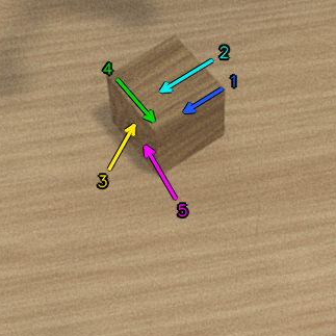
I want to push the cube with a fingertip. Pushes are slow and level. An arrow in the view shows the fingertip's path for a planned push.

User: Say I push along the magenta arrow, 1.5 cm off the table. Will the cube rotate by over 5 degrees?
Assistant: Yes

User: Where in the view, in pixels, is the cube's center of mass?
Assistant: (166, 106)

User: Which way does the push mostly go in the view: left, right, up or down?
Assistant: up

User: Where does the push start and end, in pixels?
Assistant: From (175, 198) to (145, 146)
